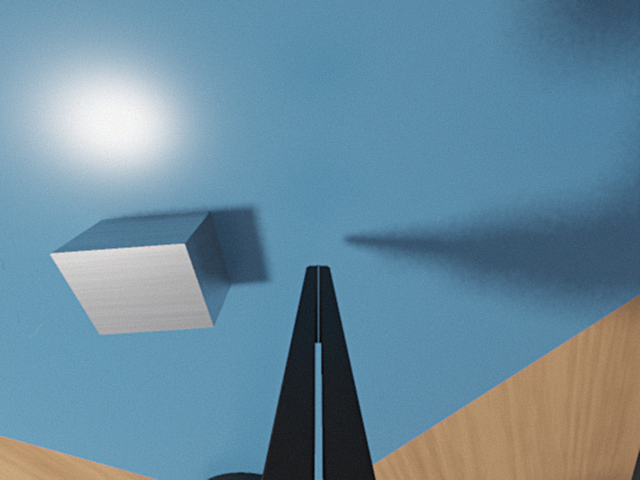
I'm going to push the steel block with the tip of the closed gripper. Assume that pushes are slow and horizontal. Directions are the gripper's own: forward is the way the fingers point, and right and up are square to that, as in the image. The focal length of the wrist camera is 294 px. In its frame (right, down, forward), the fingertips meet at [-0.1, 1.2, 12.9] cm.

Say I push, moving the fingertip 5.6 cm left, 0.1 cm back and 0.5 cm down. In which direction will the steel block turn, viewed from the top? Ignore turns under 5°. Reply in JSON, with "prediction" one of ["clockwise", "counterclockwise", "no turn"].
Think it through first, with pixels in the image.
The push goes from [318, 268] to [192, 277].
In the image, it goes mostly left.
The center of mass is at [156, 271]. Projected to the push's height, it's at [148, 281].
The push's line passes through the center of mass.
Pushing left, through the center of mass, slides it with almost no turn.
Answer: {"prediction": "no turn"}

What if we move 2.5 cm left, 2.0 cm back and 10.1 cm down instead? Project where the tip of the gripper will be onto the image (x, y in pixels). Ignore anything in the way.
[276, 418]

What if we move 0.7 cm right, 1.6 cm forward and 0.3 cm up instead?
[333, 240]

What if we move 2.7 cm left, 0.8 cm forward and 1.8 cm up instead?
[255, 224]

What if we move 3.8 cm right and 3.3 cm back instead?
[427, 330]

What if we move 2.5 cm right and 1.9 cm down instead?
[370, 297]

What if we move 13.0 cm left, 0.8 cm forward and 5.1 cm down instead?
[87, 327]
